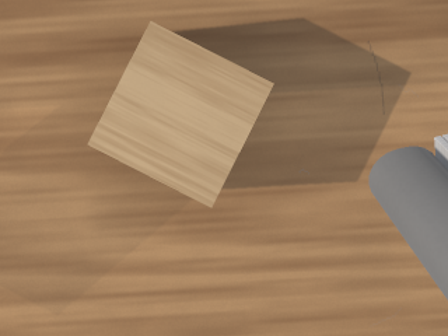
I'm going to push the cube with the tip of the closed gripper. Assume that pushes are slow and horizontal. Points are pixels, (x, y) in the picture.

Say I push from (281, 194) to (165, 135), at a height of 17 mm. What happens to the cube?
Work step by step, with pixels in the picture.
In the picture, it goes mostly left.
The center of mass is at (179, 112).
The push's line passes below the center of mass.
Pushing left, below the center of mass, turns it clockwise.
Answer: It slides, and turns clockwise by about 45° (seen from above).
